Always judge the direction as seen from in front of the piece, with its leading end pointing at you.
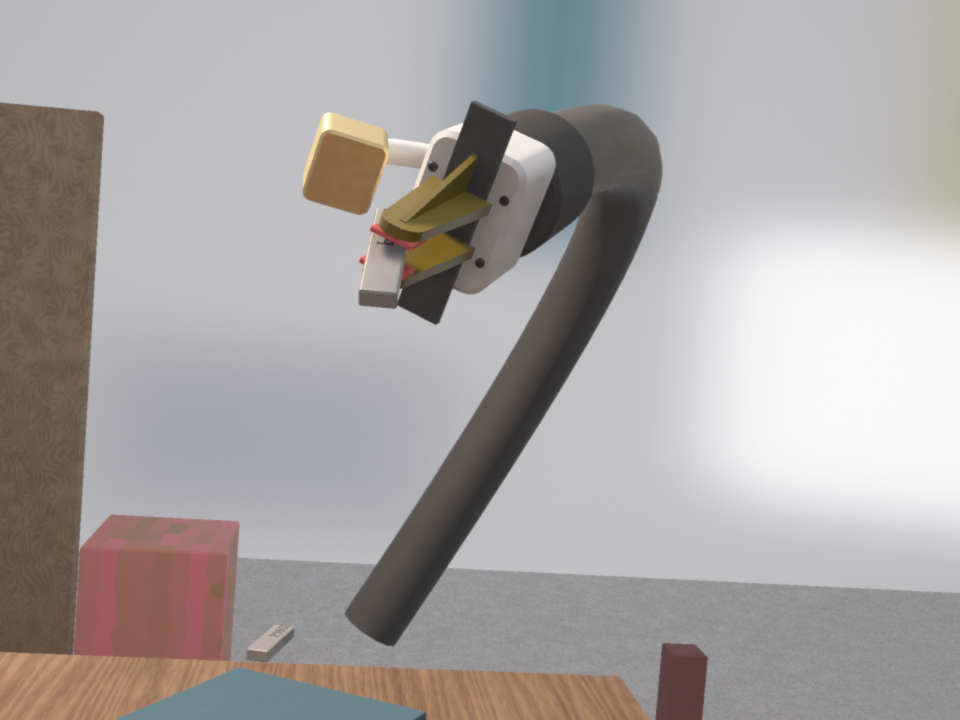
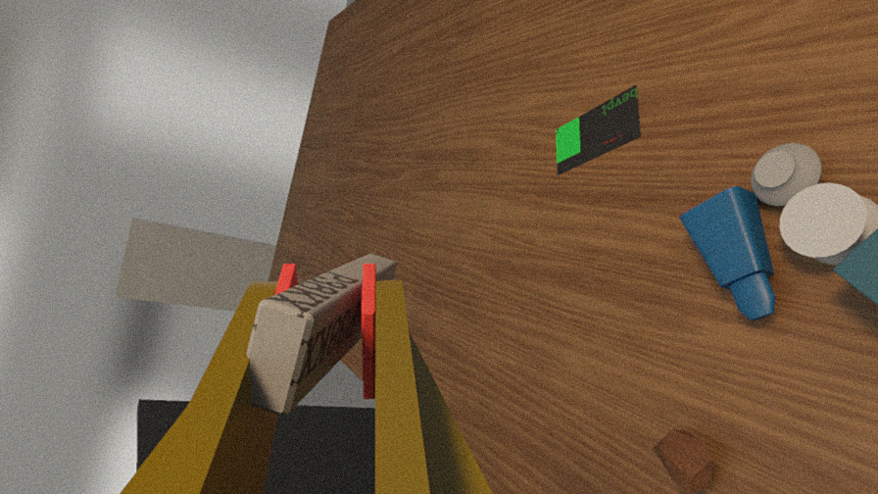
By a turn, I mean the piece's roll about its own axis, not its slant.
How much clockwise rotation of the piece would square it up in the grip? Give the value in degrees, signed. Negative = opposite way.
16
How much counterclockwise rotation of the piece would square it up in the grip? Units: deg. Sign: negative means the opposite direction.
-16
